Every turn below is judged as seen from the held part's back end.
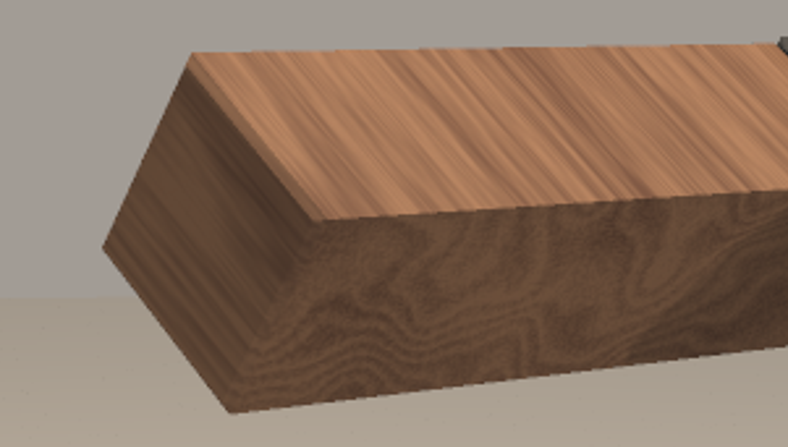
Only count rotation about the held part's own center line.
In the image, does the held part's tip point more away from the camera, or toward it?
toward
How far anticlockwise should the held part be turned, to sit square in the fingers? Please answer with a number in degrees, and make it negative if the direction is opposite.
-31.1
